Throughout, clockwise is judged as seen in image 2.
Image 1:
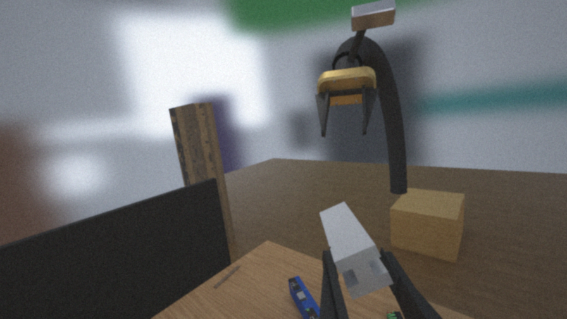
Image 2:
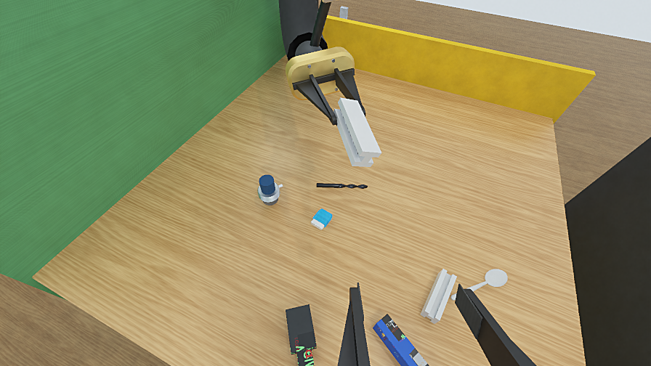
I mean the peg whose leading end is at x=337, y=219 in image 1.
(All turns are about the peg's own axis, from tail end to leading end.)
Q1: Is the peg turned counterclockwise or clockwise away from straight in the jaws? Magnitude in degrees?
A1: Clockwise, 26 degrees
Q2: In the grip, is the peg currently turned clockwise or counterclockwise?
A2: Clockwise
